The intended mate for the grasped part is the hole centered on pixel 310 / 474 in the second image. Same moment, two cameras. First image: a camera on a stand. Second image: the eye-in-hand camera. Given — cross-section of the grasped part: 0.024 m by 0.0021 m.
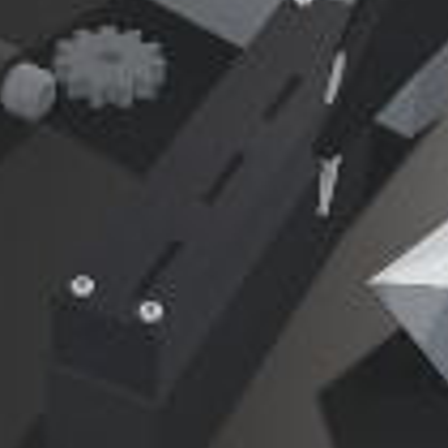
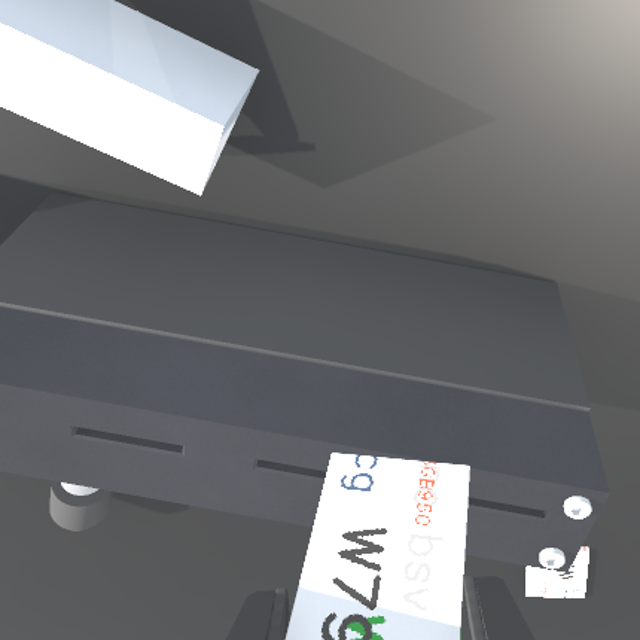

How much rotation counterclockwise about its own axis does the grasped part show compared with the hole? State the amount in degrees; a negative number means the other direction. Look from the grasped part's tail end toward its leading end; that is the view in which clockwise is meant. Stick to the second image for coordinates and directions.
+14
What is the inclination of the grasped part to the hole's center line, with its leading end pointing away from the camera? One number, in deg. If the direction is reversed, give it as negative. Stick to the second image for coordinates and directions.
-5
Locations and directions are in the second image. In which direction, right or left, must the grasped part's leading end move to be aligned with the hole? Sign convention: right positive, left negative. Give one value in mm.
-17
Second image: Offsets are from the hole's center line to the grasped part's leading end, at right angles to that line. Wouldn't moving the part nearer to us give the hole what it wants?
No
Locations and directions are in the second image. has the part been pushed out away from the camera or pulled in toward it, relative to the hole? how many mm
pulled in toward the camera, 32 mm
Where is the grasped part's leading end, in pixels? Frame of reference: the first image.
[328, 188]
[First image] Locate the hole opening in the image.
[224, 176]
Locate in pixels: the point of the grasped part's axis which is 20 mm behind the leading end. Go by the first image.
[332, 119]
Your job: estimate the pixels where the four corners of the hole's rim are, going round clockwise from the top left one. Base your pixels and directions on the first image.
[238, 150], [247, 153], [210, 204], [201, 200]
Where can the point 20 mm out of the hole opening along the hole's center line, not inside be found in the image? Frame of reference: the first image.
[230, 116]
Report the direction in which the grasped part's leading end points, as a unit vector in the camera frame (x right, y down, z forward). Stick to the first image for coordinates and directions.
[0.03, 0.86, 0.51]
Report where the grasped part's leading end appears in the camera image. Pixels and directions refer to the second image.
[399, 462]
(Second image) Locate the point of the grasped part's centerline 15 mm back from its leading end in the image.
[387, 545]
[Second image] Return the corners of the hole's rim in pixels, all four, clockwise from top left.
[256, 460], [365, 480], [363, 487], [255, 468]
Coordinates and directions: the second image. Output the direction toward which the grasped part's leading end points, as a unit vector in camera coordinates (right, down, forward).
[0.18, -0.55, 0.82]
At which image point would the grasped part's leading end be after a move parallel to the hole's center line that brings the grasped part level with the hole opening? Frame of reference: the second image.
[403, 379]
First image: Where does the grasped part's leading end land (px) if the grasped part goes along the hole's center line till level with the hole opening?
[320, 248]
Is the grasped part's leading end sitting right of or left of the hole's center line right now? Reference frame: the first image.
right
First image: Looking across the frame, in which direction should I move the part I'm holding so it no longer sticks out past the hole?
To the left.
